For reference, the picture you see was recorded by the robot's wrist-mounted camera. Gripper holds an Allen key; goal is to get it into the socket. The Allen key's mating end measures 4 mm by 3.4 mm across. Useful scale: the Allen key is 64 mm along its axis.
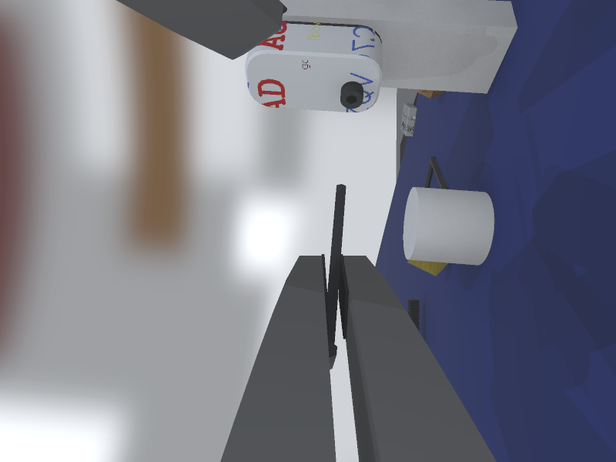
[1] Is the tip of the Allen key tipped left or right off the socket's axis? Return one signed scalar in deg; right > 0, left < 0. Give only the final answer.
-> +1
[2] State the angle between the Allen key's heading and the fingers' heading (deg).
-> 39 deg
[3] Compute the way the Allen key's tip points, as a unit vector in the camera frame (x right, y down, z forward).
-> [0.10, -0.89, 0.44]
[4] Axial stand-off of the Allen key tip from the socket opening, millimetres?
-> 43.9 mm
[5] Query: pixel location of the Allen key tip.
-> (341,186)
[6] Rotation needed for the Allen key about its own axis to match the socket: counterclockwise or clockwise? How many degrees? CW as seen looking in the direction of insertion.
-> Hard to tell from this view: somewhere between 22 deg clockwise and 10 deg counterclockwise. I'd look again from closer, or from another side.
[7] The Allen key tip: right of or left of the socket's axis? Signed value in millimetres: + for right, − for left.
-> -2.1
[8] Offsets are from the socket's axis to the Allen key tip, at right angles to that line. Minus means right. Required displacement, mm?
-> -2.1 mm
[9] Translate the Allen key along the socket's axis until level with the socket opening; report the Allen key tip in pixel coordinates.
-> (346,100)
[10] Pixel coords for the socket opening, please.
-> (351,100)
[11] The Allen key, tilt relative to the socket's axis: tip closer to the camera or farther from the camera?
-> Closer
